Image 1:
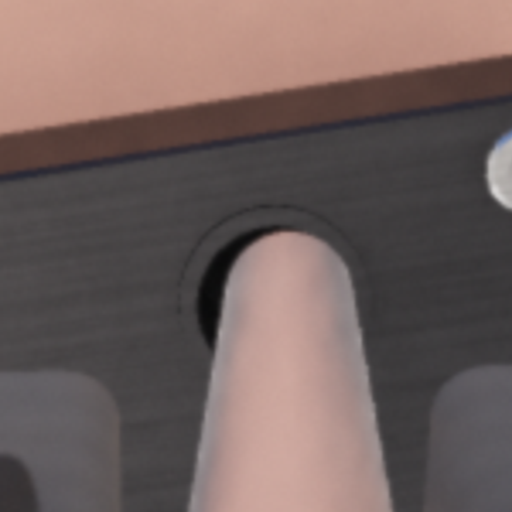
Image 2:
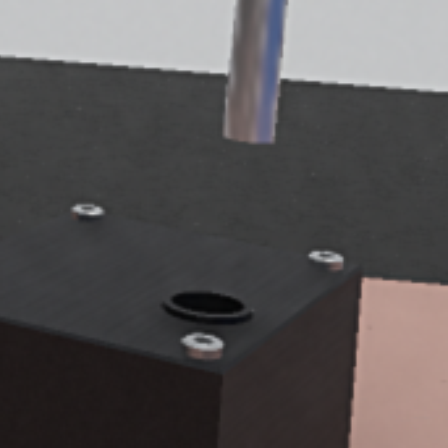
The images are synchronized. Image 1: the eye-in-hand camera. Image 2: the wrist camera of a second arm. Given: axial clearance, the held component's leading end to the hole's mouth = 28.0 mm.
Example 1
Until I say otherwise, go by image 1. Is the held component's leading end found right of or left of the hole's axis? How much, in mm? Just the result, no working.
0 mm

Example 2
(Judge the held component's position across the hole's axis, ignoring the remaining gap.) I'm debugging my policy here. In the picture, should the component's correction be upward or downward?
Downward

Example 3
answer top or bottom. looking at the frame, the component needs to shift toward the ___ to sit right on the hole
bottom

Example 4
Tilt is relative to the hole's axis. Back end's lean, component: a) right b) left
b
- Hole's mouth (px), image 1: (274, 305)
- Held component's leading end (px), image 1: (289, 296)
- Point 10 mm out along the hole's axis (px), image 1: (280, 326)
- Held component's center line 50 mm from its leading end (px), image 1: (290, 467)
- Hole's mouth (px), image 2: (207, 302)
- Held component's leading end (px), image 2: (248, 138)
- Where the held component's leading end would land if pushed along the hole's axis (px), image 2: (235, 309)
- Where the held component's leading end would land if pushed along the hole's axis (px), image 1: (270, 240)
